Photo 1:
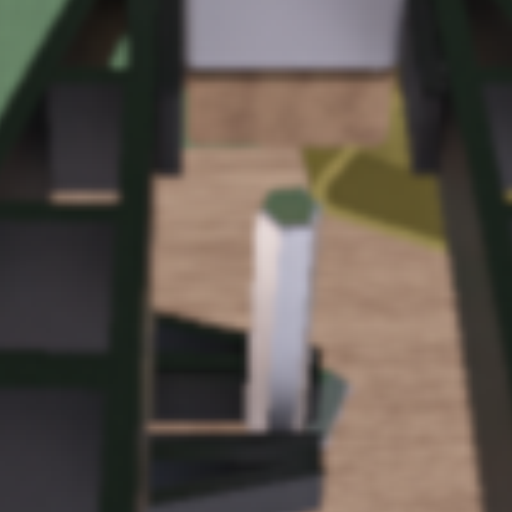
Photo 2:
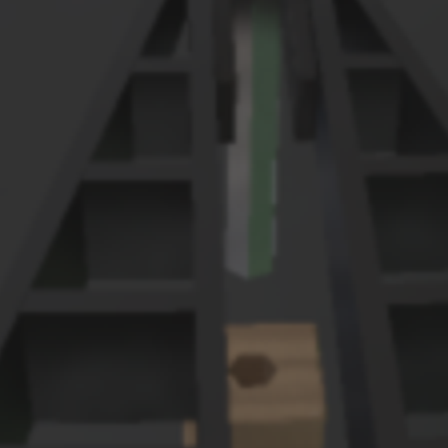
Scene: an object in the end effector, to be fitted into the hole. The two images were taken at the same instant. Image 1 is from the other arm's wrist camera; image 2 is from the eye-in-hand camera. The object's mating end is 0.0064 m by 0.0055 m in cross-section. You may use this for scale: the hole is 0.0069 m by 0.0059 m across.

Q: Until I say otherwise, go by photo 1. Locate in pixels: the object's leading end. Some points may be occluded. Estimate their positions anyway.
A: (290, 206)
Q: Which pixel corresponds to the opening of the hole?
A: (284, 70)
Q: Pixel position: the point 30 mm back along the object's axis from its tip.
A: (278, 374)
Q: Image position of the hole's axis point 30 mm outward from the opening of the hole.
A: (272, 268)
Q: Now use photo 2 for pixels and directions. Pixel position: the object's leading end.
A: (250, 263)
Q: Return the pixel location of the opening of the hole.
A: (252, 370)
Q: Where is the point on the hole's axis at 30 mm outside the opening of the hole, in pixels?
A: (257, 205)
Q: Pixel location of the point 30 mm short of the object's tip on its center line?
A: (254, 73)
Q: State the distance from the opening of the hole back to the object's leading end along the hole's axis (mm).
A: 19.0 mm
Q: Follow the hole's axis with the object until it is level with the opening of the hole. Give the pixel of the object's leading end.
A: (247, 362)
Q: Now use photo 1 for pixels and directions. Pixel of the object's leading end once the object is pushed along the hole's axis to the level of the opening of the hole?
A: (299, 75)
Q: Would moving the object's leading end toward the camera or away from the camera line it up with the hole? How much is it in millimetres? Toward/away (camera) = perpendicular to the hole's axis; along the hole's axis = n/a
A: Away, 0.5 mm
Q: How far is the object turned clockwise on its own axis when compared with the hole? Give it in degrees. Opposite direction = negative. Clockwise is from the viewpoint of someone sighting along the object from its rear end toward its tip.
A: -22
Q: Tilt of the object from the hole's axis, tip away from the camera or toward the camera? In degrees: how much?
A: 0°
